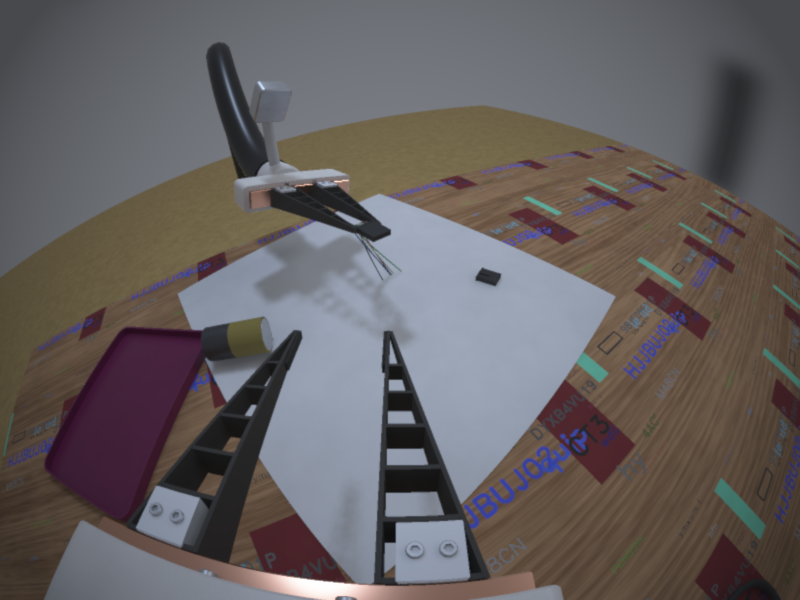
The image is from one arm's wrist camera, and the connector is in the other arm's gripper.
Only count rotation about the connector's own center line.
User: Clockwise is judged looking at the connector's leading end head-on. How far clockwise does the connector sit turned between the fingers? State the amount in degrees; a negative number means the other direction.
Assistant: -11
